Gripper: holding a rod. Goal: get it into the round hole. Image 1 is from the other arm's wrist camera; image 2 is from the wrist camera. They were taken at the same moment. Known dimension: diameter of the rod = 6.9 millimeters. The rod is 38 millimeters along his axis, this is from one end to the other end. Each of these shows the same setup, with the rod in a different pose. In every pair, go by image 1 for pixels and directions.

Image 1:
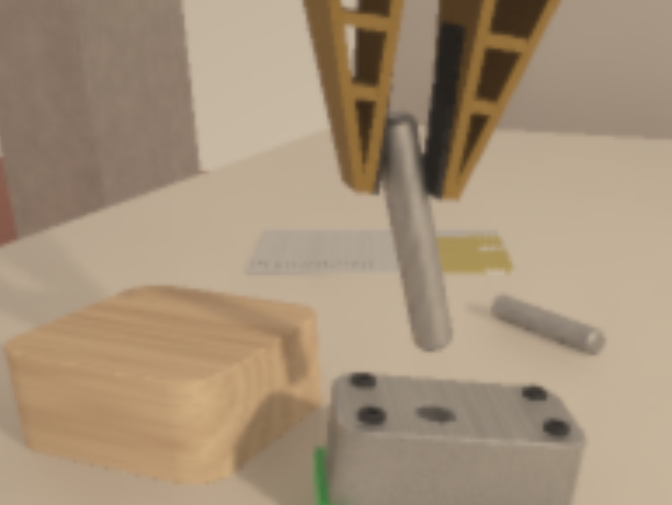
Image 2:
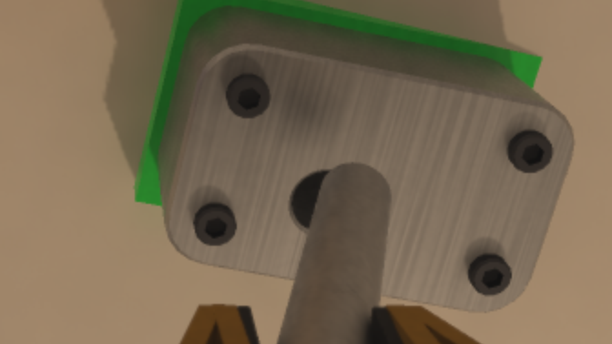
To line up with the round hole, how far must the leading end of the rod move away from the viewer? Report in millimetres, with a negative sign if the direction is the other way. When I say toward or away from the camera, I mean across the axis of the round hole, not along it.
-5.8

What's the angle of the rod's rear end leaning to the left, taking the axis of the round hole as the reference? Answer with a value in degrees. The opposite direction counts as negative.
17

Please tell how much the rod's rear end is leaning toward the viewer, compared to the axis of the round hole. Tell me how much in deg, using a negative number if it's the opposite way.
7

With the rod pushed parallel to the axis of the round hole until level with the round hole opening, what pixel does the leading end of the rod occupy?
[426, 397]

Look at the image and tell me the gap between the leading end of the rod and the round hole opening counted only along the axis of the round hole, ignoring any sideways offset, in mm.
9.9 mm

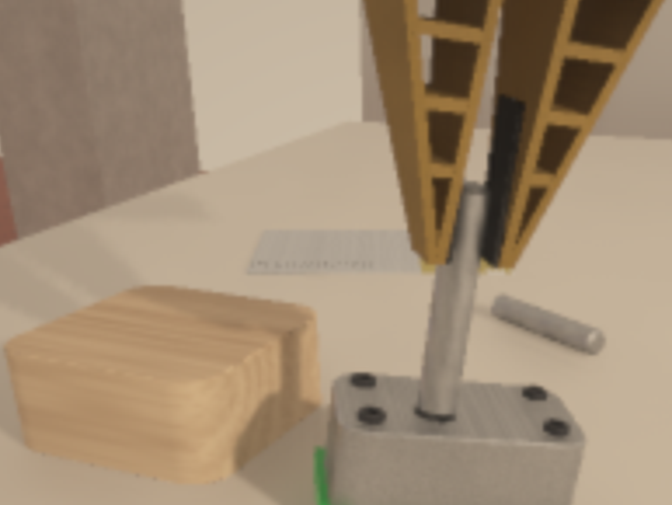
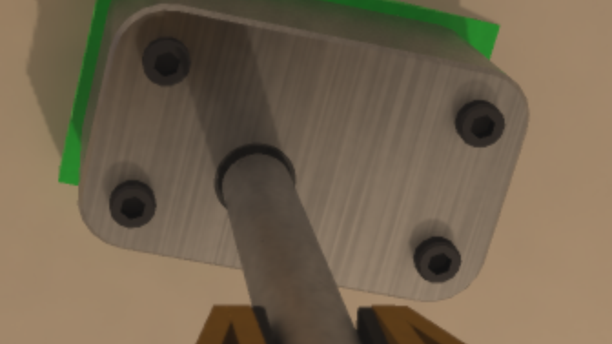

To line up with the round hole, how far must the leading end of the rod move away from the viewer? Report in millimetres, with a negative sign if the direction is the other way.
0.0

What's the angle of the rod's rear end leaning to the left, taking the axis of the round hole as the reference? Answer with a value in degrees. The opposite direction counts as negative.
0

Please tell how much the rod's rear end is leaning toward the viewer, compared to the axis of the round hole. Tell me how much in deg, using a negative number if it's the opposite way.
0

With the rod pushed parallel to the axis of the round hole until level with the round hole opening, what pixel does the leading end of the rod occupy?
[435, 412]

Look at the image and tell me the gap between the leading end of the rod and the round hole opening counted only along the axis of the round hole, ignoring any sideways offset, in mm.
0.2 mm

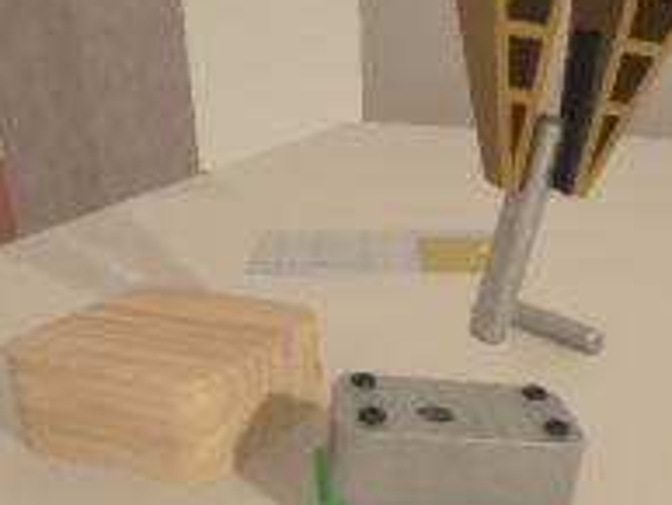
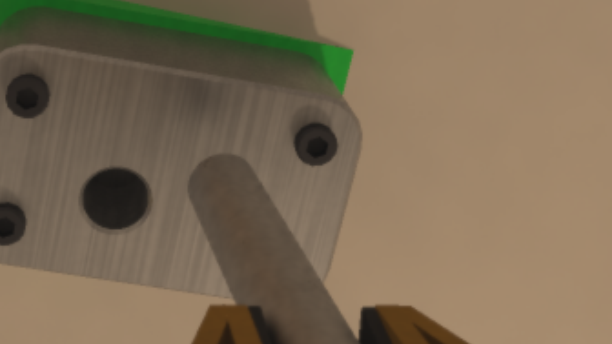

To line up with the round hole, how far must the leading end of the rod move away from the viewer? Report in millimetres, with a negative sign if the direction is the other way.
-10.7

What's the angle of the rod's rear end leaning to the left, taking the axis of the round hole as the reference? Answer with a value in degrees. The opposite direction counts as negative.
-6

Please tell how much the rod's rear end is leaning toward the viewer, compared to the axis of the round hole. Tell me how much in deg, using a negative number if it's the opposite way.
-2

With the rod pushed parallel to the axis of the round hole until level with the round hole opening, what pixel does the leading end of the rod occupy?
[475, 395]

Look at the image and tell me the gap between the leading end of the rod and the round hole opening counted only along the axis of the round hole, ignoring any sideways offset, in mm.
10.8 mm

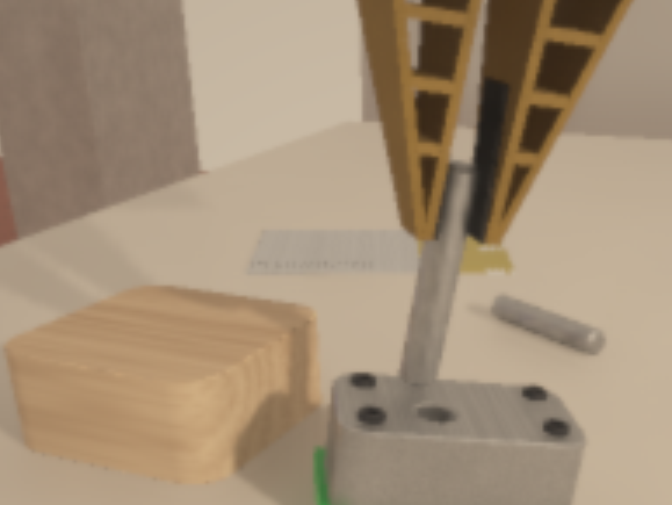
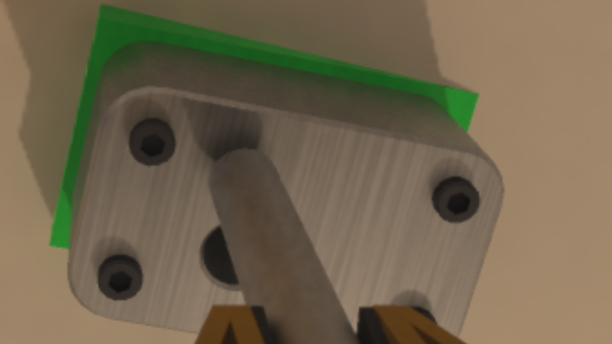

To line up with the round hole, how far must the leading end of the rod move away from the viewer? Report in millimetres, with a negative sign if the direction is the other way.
-8.6

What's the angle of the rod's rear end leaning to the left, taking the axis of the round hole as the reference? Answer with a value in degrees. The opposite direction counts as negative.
-3

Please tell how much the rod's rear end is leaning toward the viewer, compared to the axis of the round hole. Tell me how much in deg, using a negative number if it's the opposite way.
0

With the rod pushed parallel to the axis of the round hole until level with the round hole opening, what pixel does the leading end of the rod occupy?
[415, 390]

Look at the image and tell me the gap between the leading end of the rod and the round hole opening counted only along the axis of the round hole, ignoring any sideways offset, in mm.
1.7 mm

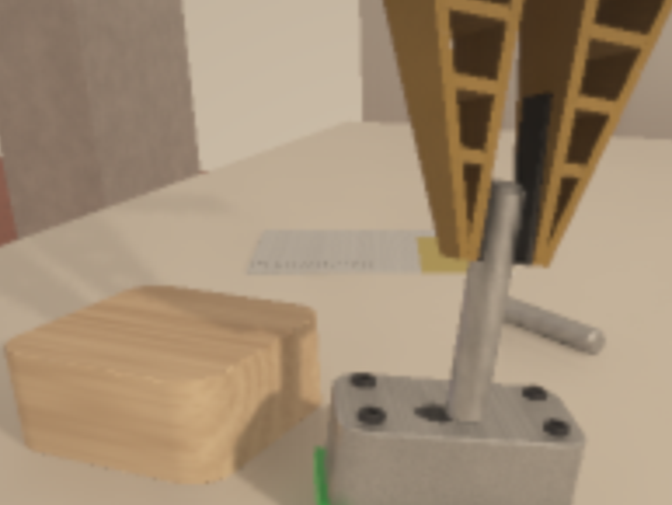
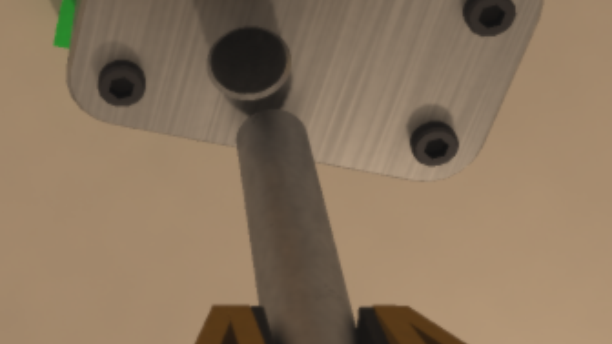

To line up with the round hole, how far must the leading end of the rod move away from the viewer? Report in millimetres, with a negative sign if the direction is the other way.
5.1

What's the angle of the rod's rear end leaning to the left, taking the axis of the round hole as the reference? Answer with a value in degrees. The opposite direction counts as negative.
0

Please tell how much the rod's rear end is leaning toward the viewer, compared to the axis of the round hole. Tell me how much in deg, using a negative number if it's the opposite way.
0

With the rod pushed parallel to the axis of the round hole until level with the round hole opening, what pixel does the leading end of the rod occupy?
[463, 428]

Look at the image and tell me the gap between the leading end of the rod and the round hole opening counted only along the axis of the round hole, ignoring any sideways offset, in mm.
1.8 mm
